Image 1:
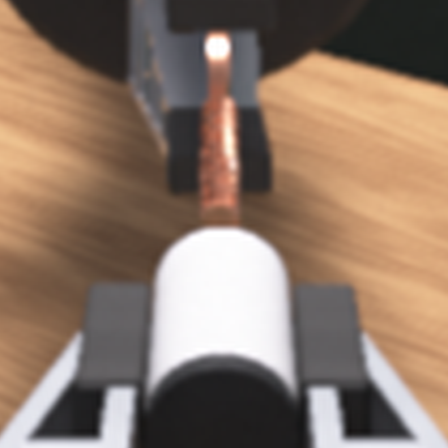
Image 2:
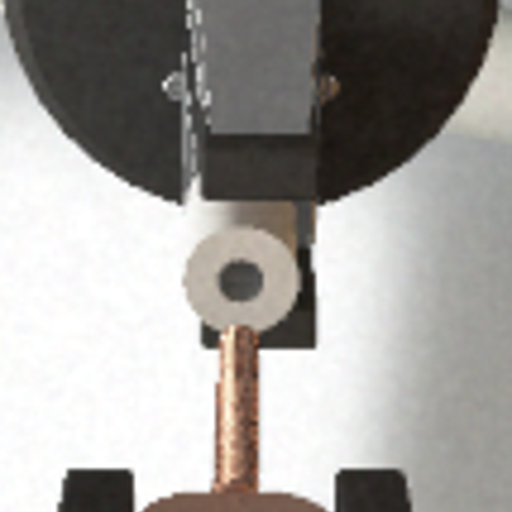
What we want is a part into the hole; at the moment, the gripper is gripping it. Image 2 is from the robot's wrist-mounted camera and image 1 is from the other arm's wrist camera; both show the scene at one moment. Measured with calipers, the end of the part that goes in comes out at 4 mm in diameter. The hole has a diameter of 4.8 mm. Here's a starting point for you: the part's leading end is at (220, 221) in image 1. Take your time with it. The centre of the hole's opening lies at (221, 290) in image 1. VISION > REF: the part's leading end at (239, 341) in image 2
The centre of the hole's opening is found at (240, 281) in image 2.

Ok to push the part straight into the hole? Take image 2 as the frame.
Yes. It's lined up and straight, so guide it straight in.
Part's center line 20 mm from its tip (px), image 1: (219, 147)
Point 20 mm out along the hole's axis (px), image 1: (221, 205)
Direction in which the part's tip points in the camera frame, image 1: [0.00, 0.33, -0.94]
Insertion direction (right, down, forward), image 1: [0.00, 0.32, -0.95]
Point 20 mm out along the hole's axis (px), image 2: (241, 363)
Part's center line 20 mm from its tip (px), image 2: (236, 436)
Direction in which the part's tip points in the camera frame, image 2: [0.01, -0.38, 0.93]
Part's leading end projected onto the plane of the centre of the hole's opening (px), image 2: (239, 279)
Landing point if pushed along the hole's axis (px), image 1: (219, 288)
